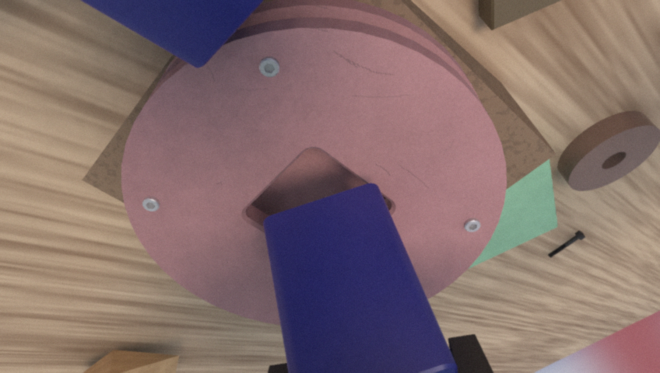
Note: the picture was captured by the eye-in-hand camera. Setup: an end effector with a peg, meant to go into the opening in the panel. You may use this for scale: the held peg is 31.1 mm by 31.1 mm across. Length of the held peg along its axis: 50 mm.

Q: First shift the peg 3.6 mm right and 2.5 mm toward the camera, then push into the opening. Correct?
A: No. That move goes the wrong way. Swing the peg's rear end 12.0° left and 5.7° toward the camera, pivoting on its tip. Roll it 34.4° counterclockwise, as seen from its rear end. Shift the peg 3.6 mm left and 2.5 mm toward the camera. Then push it straight in.
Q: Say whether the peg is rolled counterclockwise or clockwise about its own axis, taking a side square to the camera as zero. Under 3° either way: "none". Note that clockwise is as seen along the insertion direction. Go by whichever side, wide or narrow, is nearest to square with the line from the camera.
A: none
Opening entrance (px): [318, 211]
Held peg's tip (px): [331, 234]
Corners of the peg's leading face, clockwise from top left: [262, 217], [374, 181], [390, 249], [295, 280]
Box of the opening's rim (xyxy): [240, 146, 396, 265]
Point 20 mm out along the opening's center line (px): [318, 263]
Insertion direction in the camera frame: [-0.01, -0.61, 0.79]
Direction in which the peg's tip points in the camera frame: [-0.22, -0.67, 0.71]
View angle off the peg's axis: 50.5°
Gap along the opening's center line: 7.0 mm
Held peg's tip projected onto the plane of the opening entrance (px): [331, 218]
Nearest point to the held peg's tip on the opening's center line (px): [318, 228]
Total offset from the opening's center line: 4.4 mm
